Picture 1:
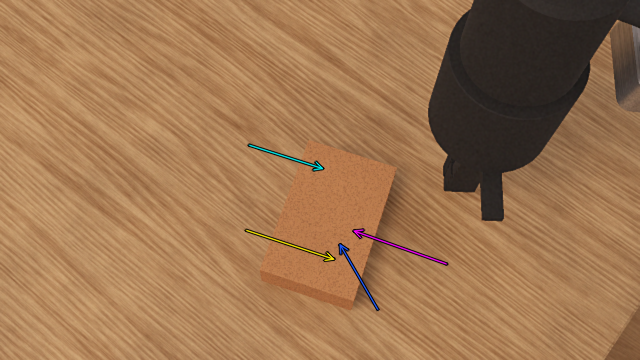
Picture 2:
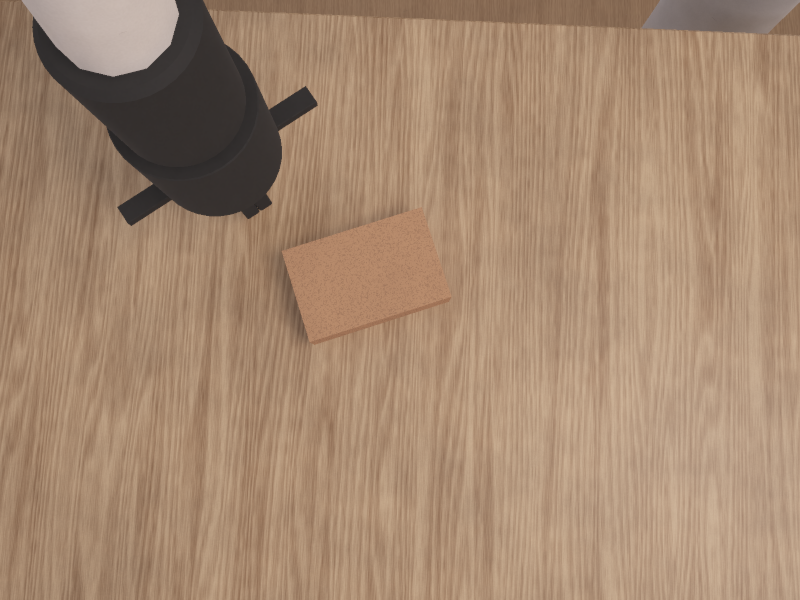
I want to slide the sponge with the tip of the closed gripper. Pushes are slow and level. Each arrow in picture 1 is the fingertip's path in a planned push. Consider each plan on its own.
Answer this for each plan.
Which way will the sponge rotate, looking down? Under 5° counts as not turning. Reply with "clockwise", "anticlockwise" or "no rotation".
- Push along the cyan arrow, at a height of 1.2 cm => clockwise
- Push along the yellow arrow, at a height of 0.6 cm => anticlockwise
